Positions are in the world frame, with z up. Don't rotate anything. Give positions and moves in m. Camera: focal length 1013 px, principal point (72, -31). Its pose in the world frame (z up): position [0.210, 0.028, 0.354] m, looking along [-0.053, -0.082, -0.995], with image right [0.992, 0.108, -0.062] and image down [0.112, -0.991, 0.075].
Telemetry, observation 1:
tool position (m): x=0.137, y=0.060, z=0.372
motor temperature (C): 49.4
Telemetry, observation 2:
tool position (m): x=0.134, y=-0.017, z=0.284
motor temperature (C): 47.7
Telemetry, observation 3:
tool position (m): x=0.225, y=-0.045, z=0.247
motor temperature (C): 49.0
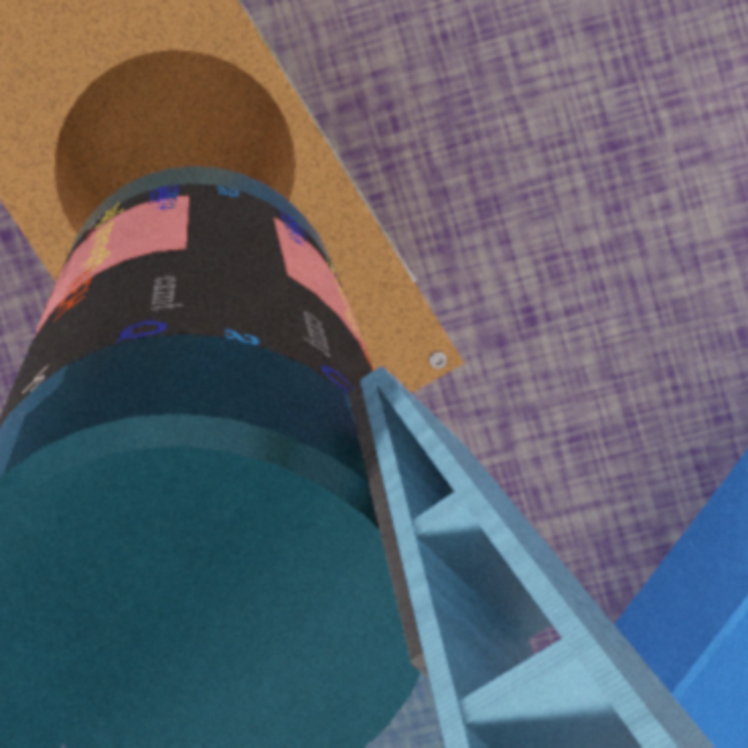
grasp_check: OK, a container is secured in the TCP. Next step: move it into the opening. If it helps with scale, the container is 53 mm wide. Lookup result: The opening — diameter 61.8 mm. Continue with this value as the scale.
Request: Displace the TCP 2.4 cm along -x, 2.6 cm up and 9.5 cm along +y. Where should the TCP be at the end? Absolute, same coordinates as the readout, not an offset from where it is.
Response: x=0.201, y=0.050, z=0.273
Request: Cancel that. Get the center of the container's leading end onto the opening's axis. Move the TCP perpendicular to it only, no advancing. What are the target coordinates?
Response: x=0.225, y=-0.041, z=0.247
